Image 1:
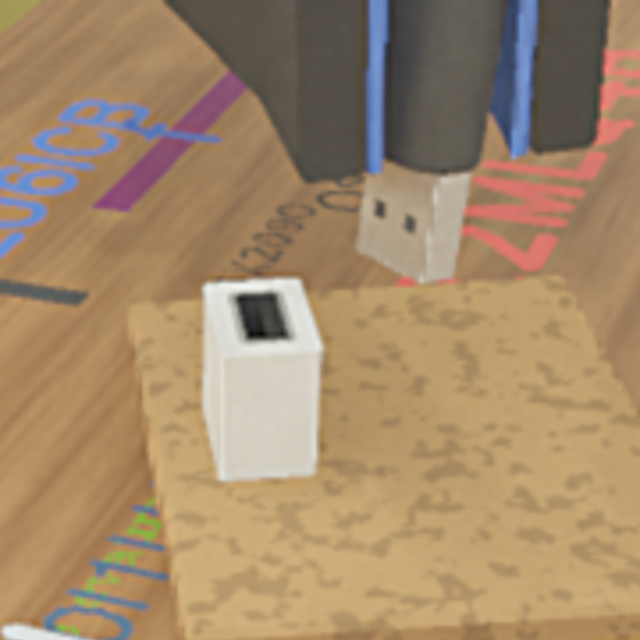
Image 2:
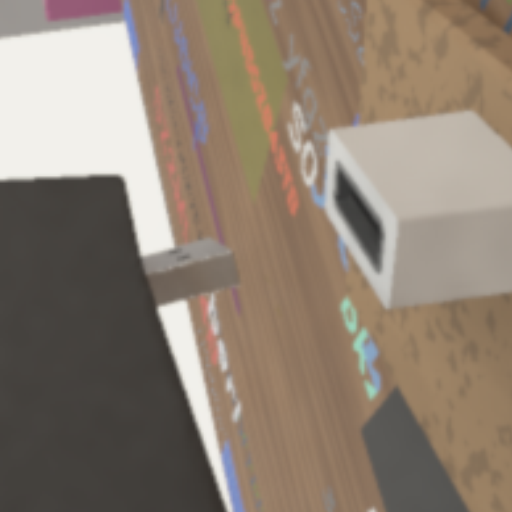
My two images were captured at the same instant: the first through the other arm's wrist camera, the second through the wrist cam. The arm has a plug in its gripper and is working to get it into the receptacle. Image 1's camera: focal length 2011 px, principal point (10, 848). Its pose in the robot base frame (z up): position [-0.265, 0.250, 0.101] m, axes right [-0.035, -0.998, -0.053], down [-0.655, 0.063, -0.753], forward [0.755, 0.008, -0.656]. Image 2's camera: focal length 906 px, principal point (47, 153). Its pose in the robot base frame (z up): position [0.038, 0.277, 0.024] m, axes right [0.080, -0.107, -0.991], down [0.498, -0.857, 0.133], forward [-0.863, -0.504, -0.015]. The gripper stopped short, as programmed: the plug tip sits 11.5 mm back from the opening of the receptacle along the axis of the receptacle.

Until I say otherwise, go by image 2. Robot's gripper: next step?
Tilt the plug's tail end 7° up in the image, pivoting on its tip. Roll it 27° clockwise, as seen from its tail end. Shift the plug 3 mm up in the image and 18 mm towards the camera. Then guide it straight in.
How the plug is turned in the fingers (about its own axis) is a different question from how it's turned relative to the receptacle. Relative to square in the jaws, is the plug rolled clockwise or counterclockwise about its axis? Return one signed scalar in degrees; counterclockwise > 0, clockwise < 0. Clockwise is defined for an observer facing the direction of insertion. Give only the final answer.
28
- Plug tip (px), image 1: (403, 264)
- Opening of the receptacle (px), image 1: (261, 316)
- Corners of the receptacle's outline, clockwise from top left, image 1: (233, 294), (275, 292), (290, 339), (246, 342)
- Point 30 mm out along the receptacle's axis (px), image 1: (269, 64)
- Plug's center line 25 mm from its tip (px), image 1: (440, 29)
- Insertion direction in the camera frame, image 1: [0.05, 0.75, 0.66]
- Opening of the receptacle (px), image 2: (357, 214)
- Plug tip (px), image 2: (226, 259)
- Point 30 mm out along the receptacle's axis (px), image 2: (87, 251)
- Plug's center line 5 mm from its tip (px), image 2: (188, 269)
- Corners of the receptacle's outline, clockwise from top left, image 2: (338, 165), (382, 228), (378, 268), (335, 202)
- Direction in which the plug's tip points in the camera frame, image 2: [0.97, -0.26, 0.04]
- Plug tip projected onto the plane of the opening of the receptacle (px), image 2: (313, 247)
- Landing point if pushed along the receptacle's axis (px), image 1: (395, 359)
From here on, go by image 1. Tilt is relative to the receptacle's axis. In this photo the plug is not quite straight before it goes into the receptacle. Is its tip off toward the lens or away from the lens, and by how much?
Toward the lens, 6°
